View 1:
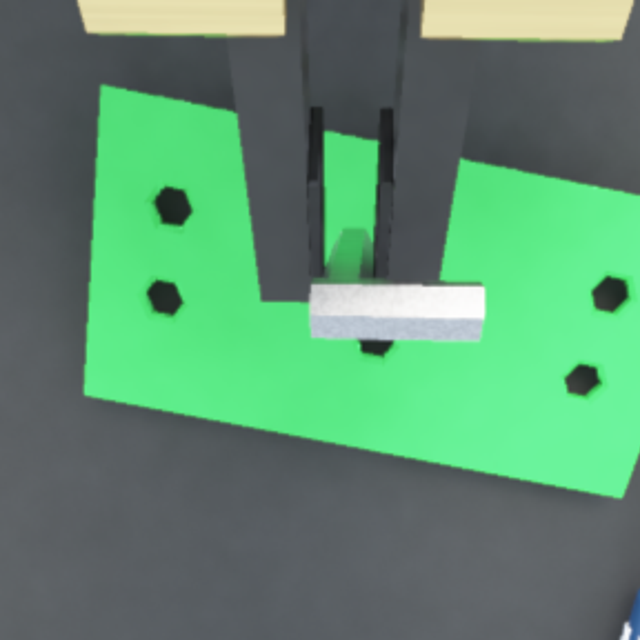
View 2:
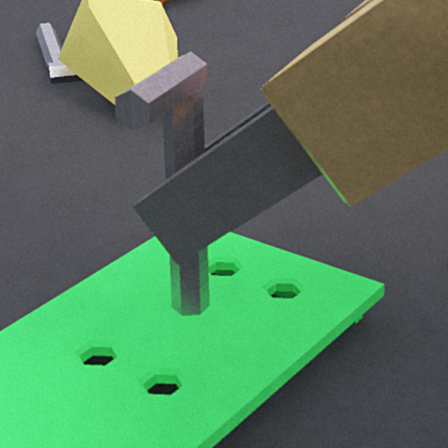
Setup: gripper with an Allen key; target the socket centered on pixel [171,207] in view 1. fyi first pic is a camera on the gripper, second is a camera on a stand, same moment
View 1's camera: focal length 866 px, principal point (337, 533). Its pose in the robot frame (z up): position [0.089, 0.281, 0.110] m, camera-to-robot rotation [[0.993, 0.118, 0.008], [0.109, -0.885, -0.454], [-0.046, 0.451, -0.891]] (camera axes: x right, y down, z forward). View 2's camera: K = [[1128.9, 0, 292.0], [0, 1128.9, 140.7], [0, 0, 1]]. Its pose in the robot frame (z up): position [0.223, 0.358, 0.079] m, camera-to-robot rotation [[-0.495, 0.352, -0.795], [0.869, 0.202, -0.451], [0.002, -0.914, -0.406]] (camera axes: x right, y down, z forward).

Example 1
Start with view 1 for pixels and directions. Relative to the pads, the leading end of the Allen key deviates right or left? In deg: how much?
2° right
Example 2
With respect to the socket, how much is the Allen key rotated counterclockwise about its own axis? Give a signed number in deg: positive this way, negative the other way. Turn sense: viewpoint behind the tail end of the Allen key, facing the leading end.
10
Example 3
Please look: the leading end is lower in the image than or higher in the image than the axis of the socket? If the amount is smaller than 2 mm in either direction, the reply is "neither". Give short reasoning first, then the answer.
Leading end at (354, 247), socket at (171, 207)
Gap along the axis ≈ 11.8 mm
Pushed straight in, it lands at (356, 235)
Its miss has a component of 27.0 px toward the bottom of the picture
Scale that way ≈ 6.47 px/mm
Offset = 27.0 / 6.47 = 4.2 mm
=> lower
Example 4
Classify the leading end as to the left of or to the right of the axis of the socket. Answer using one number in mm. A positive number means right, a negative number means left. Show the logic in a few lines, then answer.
Leading end at (354, 247), socket at (171, 207)
Gap along the axis ≈ 11.8 mm
Pushed straight in, it lands at (356, 235)
Its miss has a component of 184.1 px right
Scale that way ≈ 6.1 px/mm
Offset = 184.1 / 6.1 = 30.2 mm
=> 30.2
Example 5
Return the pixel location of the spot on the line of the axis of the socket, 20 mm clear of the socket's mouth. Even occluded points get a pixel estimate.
(140, 224)
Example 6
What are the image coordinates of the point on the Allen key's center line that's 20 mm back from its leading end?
(349, 271)
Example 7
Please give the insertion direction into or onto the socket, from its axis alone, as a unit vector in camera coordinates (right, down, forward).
[0.05, -0.45, 0.89]
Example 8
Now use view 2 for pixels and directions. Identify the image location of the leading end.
(190, 308)
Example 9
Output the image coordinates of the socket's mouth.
(283, 288)
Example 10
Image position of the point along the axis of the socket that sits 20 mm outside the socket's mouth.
(283, 197)
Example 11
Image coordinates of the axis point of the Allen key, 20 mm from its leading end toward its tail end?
(186, 204)
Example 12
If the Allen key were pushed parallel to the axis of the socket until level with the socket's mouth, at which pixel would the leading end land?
(193, 365)
